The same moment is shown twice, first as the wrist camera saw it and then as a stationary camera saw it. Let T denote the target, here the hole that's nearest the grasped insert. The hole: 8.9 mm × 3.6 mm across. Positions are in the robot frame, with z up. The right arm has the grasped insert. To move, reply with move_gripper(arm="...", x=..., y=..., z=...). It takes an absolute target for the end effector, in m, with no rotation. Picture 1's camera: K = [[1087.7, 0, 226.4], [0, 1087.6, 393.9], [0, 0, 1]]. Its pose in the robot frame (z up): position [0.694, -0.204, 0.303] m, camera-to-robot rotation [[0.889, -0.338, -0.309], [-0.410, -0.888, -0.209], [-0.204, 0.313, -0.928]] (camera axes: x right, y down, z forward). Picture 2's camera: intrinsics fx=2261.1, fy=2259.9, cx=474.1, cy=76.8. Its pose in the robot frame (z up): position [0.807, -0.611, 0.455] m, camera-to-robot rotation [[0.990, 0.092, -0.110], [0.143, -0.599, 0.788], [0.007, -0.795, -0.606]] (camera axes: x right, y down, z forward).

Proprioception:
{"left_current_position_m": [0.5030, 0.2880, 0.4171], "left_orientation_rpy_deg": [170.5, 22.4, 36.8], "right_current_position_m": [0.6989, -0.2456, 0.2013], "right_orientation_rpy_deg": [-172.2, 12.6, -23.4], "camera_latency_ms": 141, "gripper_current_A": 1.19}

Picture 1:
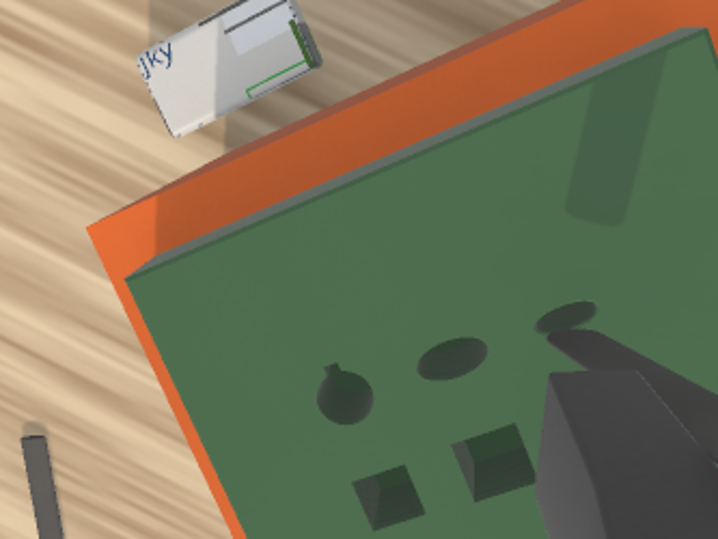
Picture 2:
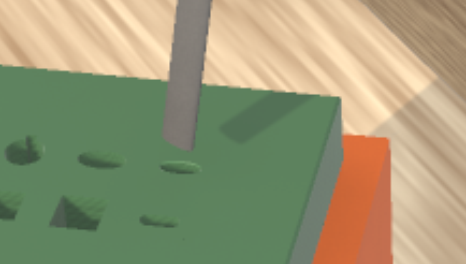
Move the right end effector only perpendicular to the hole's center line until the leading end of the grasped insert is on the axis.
move_gripper(arm="right", x=0.6986, y=-0.2443, z=0.2013)
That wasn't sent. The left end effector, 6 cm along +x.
move_gripper(arm="left", x=0.5630, y=0.2880, z=0.4171)
